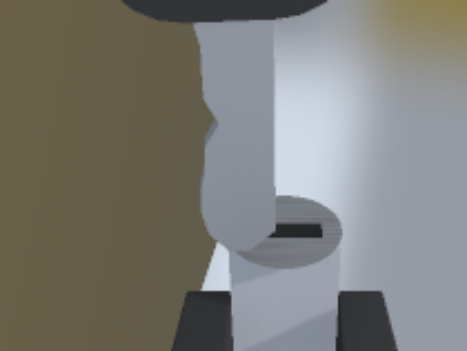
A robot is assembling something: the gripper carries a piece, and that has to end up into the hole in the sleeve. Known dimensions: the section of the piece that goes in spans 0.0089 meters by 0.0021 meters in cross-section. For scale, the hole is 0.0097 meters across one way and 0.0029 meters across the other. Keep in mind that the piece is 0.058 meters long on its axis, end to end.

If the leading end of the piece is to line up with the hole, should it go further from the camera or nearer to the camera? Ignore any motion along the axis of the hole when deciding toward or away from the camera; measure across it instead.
further

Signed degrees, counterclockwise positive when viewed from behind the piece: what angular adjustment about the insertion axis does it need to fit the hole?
-5

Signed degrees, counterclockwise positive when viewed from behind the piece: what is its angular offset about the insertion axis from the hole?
+5

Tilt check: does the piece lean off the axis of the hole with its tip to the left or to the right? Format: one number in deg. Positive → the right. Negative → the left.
0
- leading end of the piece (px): (239, 245)
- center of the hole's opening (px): (284, 230)
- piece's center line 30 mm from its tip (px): (230, 27)
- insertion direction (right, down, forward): [0.00, 0.77, 0.64]
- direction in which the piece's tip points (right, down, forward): [0.00, 0.77, 0.64]

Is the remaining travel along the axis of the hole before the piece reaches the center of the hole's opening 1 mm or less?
yes
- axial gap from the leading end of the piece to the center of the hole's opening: 0 mm
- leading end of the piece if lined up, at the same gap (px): (284, 229)
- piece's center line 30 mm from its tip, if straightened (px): (230, 27)
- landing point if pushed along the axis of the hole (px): (239, 246)
